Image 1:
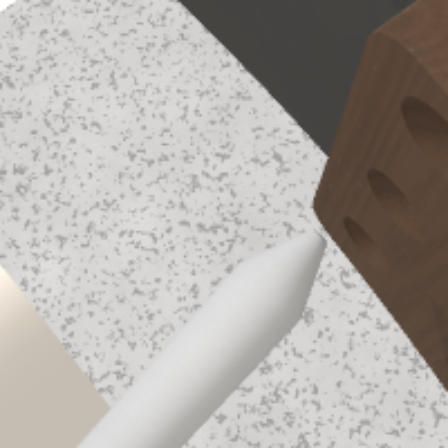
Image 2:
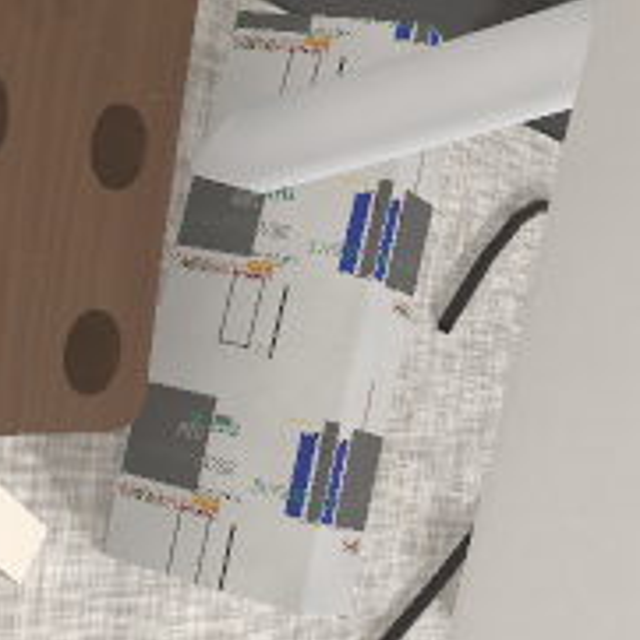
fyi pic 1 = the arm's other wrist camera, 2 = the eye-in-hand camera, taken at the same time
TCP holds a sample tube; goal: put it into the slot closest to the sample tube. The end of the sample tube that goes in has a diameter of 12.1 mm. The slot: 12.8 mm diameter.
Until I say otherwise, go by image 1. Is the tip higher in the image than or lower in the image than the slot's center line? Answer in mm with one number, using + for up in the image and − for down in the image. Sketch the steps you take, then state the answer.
Tip at (319,235), slot at (395,204)
Gap along the axis ≈ 12.4 mm
Pushed straight in, it lands at (383,186)
Its miss has a component of 21.3 px up in the image
Scale that way ≈ 6.97 px/mm
Offset = 21.3 / 6.97 = 3.1 mm
So: +3.1
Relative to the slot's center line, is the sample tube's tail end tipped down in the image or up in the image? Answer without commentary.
Down
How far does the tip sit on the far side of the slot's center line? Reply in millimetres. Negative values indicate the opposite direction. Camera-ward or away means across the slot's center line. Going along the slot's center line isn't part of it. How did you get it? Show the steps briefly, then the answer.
Image 1: tip at (319,235), slot at (395,204)
Image 2: tip at (198,165), slot at (119,146)
Let g be the gap along the axis, d the offset away from image 1's camera, and s the offset downward in image 1
s ≈ -3.1 mm
In image 1 it looks 11.7 mm out along the axis: 0.96 g + 0.3 d = 11.7
In image 2 it looks 1.0 mm across the axis (down is positive): -0.99 d - 0.14 s = 1.0
Solving: g = 12.4 mm, d = -0.6 mm
So: -0.6
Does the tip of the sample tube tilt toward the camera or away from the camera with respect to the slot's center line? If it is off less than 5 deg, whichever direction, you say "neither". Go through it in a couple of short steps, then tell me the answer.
If it were straight, the sample tube would be seen about 77° from end-on
It's seen about 94° from end-on
Its tail end leans 94 - 77 = 17° away from the camera, so its tip points toward the camera
So: Toward
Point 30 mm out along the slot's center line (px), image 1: (237,324)
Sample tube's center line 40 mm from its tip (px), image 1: (145,428)
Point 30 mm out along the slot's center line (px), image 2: (291,170)
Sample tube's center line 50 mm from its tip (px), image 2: (488,80)
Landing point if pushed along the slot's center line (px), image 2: (130,155)
